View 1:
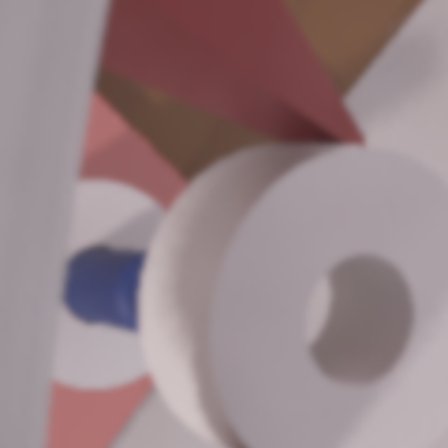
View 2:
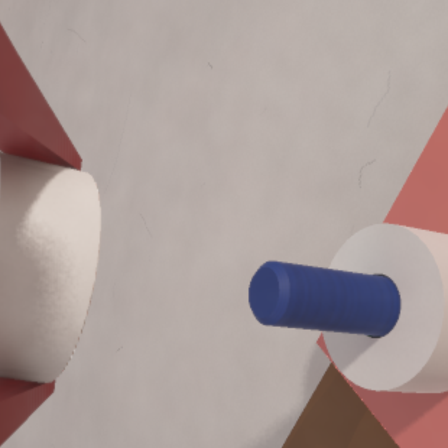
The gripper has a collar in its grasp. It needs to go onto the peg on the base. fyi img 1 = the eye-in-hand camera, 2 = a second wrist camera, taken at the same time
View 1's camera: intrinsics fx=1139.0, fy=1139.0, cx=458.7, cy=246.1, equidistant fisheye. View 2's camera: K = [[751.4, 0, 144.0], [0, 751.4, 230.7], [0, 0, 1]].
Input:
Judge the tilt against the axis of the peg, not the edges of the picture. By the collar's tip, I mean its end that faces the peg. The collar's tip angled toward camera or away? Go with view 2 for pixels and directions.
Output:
toward
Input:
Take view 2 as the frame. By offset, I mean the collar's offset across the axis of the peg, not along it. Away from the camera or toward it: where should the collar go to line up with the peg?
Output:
Away from it
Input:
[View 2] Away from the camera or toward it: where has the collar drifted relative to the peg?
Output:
Toward it
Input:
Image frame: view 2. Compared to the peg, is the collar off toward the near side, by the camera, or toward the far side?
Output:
Toward the near side, 1.9 mm.
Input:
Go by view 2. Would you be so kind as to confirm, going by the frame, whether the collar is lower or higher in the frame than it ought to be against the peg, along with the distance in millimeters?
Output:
Lower, 1.4 mm
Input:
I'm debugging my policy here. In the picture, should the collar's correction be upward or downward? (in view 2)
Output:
Upward
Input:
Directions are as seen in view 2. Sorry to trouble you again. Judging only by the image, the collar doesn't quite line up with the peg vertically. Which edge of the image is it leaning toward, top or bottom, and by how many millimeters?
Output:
Bottom, 1.4 mm
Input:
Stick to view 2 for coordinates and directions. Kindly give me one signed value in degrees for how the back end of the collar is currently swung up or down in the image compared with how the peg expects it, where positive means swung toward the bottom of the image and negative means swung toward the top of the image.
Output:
-4°
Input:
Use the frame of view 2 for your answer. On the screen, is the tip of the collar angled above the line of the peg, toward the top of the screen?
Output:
No
